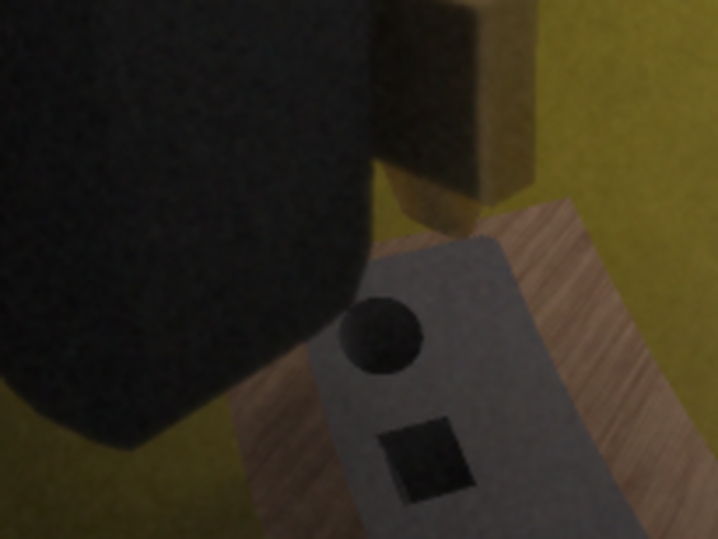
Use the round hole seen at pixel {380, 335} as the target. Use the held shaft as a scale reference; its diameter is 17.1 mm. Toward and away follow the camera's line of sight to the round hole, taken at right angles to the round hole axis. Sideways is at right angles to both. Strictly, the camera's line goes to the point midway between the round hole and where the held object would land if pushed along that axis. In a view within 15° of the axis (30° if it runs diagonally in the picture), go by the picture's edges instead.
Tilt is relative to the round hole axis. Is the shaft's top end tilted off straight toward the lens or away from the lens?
Away from the lens, 9 degrees.
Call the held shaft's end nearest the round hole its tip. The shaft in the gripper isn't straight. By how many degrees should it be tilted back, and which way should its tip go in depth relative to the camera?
9°, tip away from the camera
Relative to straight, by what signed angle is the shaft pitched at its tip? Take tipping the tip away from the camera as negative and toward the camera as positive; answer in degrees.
+9°
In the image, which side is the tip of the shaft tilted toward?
Right
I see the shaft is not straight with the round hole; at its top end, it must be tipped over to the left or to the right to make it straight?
It must be tipped to the right.
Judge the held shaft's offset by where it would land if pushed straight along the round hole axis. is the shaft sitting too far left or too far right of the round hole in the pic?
too far right
